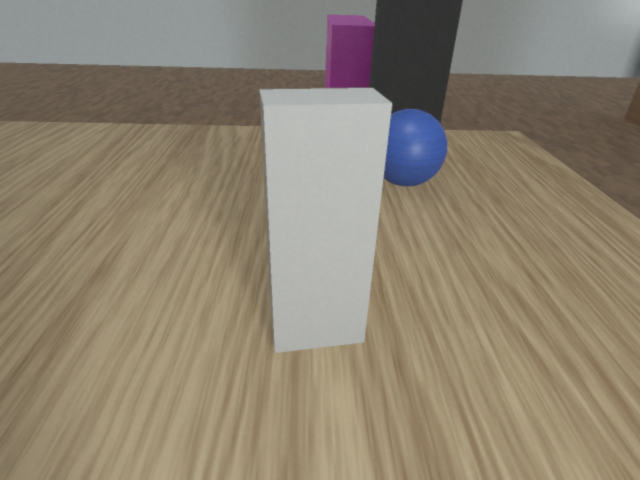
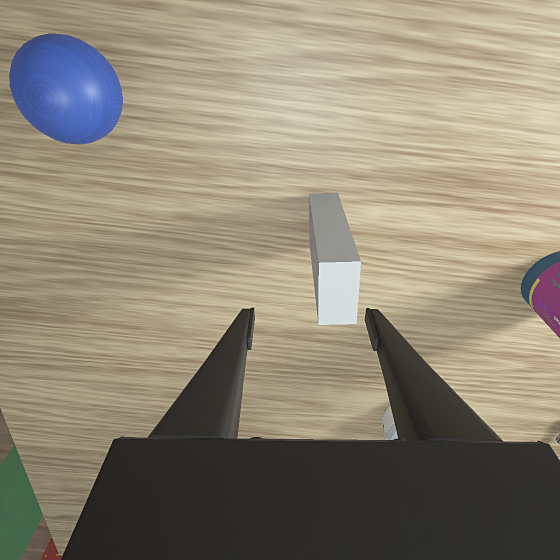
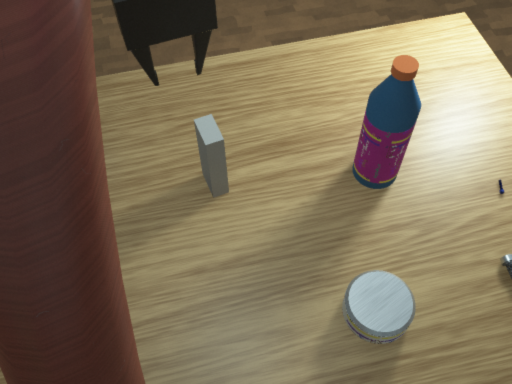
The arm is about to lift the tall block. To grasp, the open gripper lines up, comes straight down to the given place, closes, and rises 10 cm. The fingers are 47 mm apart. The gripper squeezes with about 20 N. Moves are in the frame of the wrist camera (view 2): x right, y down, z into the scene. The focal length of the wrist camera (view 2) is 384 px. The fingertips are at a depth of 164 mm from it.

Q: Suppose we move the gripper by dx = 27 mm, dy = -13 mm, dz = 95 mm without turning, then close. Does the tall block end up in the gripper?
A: Yes
